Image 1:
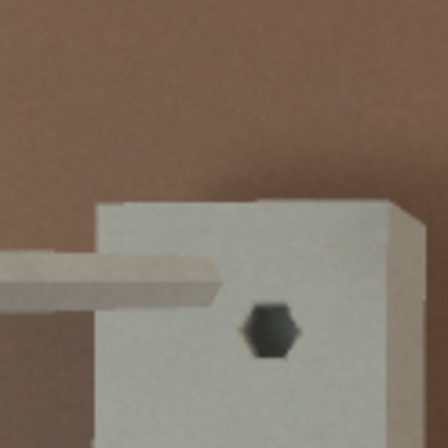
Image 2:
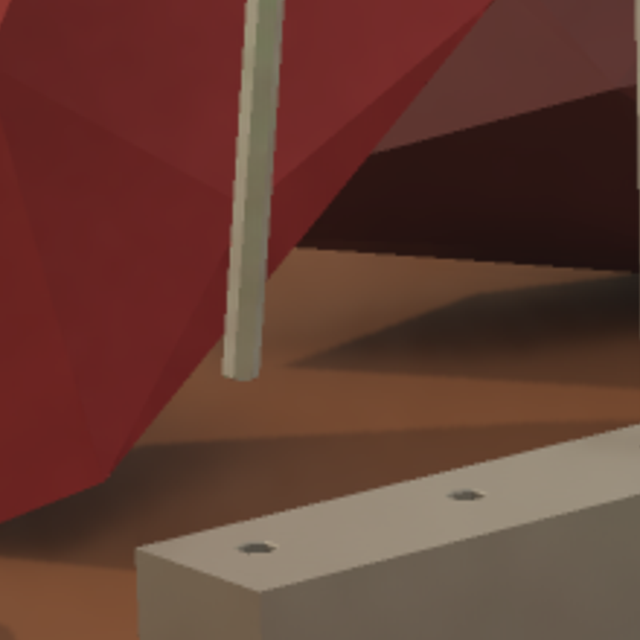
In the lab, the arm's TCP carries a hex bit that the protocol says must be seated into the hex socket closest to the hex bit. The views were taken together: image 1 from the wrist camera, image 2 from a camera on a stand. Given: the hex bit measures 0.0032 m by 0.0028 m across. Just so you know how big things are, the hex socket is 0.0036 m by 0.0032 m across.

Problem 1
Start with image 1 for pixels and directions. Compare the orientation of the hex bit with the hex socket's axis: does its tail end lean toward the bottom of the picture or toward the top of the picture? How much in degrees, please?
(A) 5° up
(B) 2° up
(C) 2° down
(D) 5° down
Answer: D

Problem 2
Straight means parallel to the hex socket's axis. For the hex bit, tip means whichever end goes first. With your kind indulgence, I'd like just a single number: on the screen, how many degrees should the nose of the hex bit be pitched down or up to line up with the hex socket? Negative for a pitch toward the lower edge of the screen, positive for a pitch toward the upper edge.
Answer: -5°

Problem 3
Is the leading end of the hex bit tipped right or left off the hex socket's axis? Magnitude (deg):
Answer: right, 3°

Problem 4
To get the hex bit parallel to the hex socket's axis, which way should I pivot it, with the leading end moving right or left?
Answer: left

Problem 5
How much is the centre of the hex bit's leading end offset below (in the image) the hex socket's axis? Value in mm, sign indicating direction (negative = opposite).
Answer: -2

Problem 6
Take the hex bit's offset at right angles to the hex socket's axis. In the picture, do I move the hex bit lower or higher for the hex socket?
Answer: Move it lower in the picture.

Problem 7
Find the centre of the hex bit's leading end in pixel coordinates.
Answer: (196, 281)

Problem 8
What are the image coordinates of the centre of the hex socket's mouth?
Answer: (268, 331)

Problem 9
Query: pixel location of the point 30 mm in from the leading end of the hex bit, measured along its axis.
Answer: (10, 281)

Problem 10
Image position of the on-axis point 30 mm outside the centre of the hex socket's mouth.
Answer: (147, 290)

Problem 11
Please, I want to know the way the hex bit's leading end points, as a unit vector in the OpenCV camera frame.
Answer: [0.19, 0.00, 0.98]

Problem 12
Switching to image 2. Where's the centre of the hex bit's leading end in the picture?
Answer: (240, 377)

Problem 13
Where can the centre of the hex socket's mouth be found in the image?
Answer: (256, 547)

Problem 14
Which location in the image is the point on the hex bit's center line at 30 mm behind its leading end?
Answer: (263, 35)

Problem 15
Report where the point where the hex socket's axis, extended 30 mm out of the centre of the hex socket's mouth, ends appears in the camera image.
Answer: (244, 211)

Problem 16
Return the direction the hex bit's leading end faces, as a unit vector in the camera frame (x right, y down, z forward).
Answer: [-0.06, 0.98, 0.17]

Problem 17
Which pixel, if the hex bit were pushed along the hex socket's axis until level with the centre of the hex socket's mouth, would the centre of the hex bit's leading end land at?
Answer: (246, 552)

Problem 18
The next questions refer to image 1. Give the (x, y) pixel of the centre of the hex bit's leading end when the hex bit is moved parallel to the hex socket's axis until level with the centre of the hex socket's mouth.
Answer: (256, 303)
